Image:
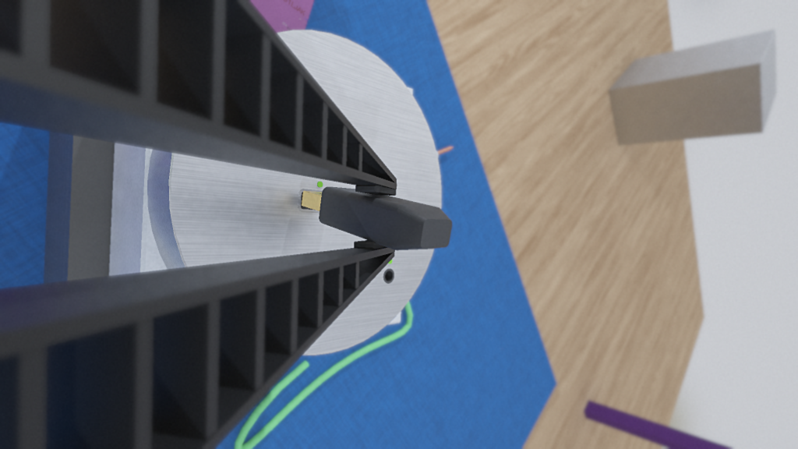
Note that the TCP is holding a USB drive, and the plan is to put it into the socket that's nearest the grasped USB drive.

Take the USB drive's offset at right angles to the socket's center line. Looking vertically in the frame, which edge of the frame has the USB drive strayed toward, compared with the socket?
The top edge
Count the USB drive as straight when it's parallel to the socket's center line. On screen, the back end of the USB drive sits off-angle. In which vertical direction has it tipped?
Down
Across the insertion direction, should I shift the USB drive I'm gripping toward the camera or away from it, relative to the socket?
I should shift it away from the camera.
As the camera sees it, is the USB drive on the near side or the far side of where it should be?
the near side
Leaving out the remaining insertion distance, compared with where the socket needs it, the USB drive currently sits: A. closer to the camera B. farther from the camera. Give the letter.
A
